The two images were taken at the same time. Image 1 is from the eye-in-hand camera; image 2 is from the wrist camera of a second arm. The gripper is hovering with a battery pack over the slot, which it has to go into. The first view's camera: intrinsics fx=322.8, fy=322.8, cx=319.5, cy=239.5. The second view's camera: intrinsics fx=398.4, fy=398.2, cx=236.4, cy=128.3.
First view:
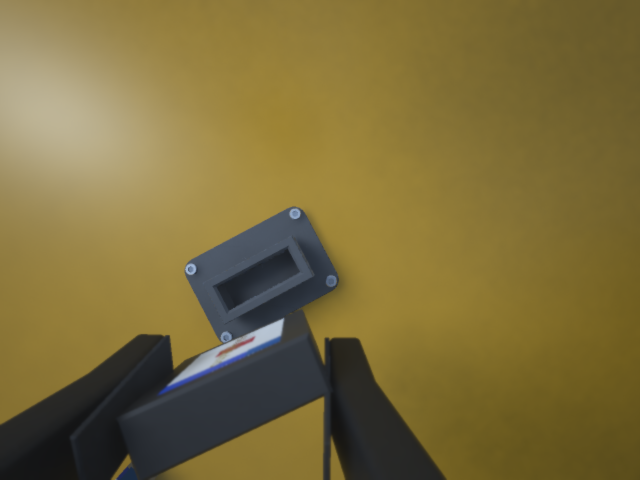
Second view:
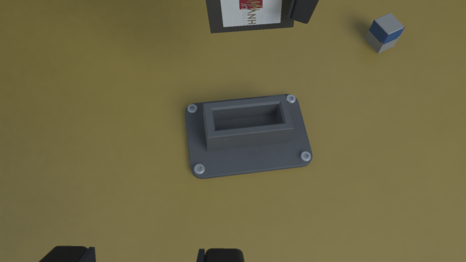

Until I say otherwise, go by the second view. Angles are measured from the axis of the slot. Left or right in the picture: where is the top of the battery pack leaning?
Left
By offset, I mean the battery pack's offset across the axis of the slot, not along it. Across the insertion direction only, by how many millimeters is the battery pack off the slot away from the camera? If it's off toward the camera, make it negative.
+22 mm
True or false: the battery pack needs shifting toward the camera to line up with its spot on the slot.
True
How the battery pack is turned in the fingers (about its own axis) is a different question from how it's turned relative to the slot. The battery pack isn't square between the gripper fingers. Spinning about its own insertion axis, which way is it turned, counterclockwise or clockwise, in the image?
counterclockwise
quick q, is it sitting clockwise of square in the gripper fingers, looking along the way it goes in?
no
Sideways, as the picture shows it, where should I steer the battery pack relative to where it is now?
Further right
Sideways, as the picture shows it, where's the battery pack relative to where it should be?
Too far left
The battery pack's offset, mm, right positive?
-5 mm
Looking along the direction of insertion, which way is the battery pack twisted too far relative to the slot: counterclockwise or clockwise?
clockwise
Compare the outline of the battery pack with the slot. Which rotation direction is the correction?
Counterclockwise
